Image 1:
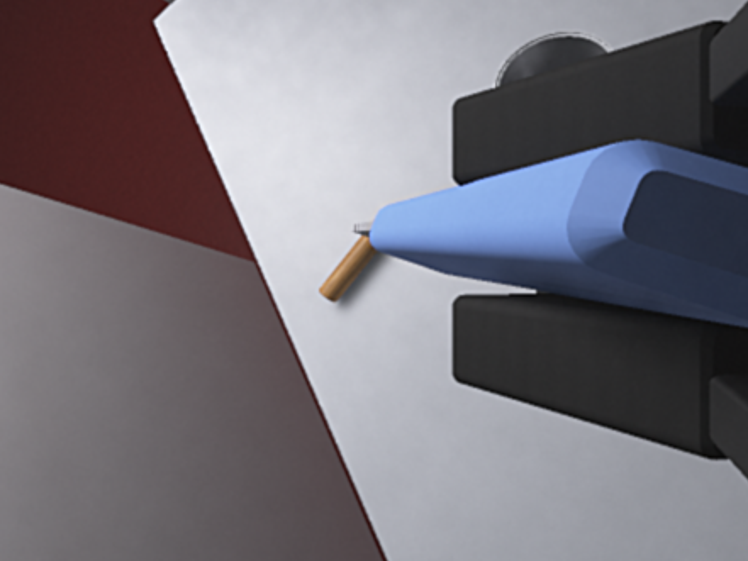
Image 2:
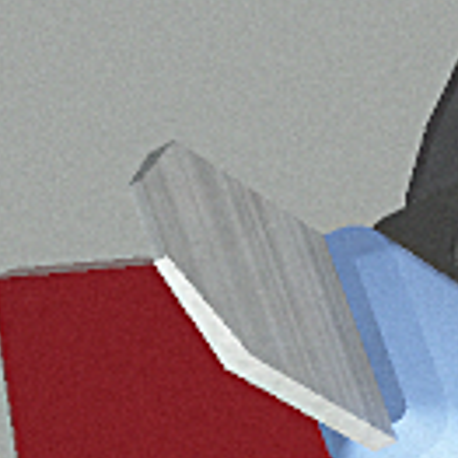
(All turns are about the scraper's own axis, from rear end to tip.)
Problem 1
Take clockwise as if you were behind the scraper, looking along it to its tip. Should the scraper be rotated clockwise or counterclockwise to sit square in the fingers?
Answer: counterclockwise

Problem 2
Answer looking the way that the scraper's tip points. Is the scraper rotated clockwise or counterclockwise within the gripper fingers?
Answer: clockwise

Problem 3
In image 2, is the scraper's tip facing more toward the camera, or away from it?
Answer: toward
